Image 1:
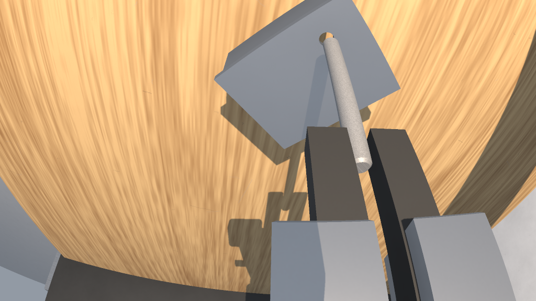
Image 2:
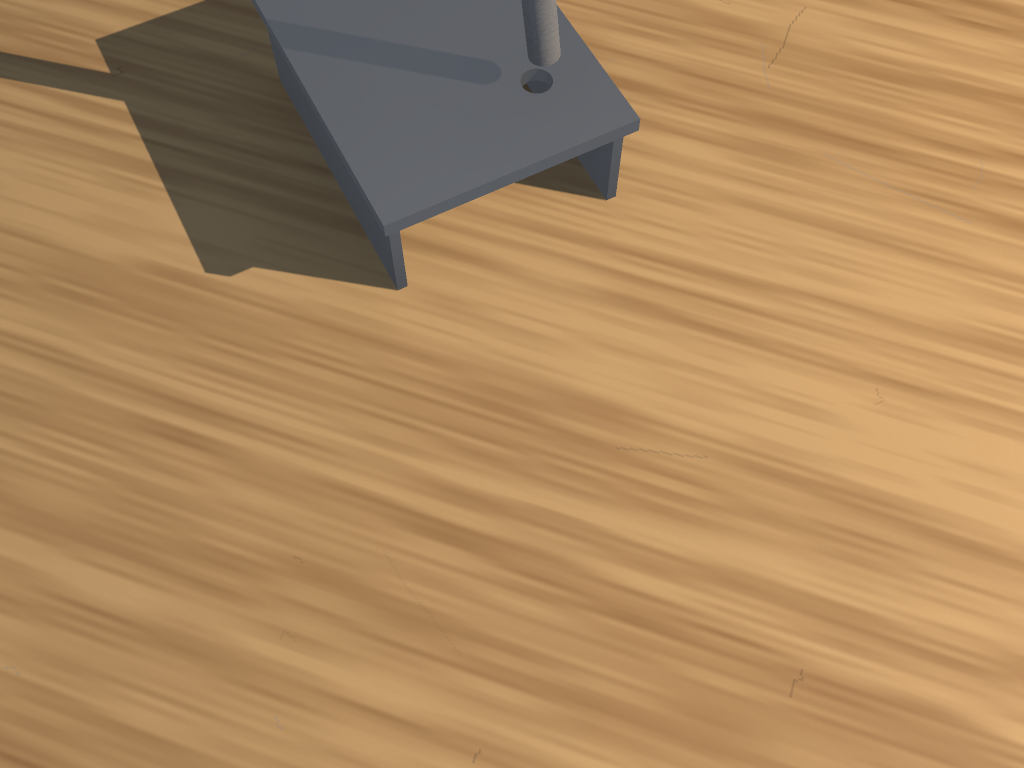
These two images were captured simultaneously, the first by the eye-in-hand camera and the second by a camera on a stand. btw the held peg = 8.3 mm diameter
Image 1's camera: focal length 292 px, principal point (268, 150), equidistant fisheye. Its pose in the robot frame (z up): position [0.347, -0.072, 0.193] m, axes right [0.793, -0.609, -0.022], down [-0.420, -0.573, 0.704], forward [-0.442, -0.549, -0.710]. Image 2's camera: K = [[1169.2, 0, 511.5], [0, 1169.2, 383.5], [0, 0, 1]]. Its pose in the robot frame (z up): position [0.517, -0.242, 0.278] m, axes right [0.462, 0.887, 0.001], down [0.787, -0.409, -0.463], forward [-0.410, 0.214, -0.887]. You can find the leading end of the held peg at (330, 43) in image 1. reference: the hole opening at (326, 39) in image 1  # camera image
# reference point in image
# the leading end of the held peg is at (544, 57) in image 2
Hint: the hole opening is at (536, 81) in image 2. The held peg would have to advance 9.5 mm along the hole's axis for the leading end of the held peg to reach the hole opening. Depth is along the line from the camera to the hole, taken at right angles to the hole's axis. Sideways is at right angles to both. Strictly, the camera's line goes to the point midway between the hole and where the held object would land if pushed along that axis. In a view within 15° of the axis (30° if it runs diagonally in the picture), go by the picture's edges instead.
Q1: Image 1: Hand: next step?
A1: Tilt the held peg's back end 2.8 deg to the right and 5.1 deg nearer to the camera, pivoting on its tip. Move the held peg 1.2 mm to the left and 1.5 mm further from the camera. Then guide it straight in.
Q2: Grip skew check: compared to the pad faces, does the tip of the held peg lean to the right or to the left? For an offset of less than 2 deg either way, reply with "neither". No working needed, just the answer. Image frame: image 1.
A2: neither
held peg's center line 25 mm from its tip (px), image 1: (338, 70)
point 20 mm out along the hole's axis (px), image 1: (332, 55)
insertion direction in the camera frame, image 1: [0.02, -0.70, 0.71]
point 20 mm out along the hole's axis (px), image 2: (538, 24)
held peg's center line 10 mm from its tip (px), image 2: (541, 27)
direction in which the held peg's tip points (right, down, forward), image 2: [0.10, 0.48, 0.87]
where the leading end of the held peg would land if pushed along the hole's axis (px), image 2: (543, 83)
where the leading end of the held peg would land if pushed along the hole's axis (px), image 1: (327, 36)
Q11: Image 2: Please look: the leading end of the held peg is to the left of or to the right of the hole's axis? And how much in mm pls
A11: right, 1.8 mm
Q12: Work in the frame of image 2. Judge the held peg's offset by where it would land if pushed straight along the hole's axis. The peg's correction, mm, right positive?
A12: -1.8 mm
